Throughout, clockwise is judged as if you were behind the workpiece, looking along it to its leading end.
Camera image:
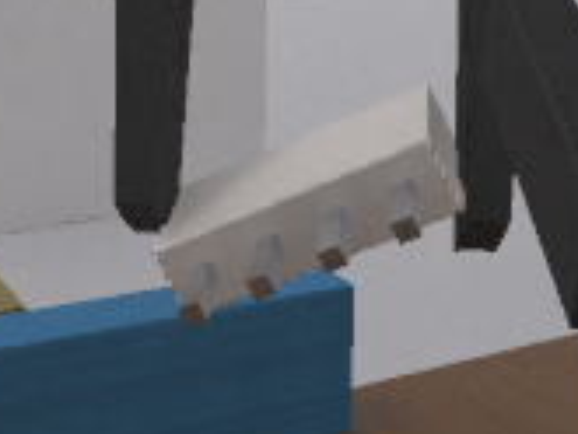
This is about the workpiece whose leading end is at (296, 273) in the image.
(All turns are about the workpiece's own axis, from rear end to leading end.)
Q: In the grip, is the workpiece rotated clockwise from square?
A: yes
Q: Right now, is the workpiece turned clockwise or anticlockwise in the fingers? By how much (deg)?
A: 26° clockwise
